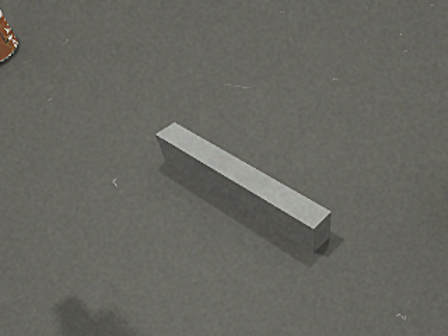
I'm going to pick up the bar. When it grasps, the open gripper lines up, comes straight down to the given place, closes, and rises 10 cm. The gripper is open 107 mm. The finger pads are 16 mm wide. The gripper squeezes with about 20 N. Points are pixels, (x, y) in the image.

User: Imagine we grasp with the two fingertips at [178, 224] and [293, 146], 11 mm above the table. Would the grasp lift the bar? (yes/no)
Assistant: yes
